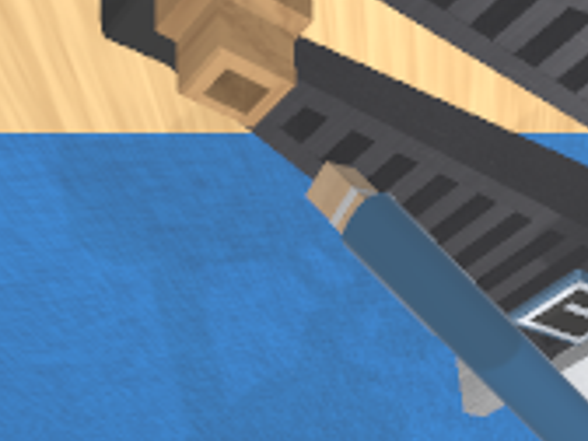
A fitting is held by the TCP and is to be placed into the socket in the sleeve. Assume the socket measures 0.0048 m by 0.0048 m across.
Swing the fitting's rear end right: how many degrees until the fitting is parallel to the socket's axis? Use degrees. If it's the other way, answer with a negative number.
-35
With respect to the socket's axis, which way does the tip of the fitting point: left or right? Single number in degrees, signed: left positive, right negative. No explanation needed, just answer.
35
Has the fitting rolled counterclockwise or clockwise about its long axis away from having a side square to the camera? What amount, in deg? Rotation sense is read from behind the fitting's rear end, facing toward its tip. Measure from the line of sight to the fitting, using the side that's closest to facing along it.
Can't tell exactly from this view: probably between 12° counterclockwise and 40° counterclockwise. I'd look again from closer, or from another side.
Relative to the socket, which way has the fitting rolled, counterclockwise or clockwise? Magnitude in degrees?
Hard to tell from this view: probably between 15° clockwise and 14° counterclockwise. A closer look or another angle would help.
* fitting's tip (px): (329, 181)
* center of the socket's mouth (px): (236, 92)
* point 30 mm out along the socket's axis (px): (242, 350)
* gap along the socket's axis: 12 mm
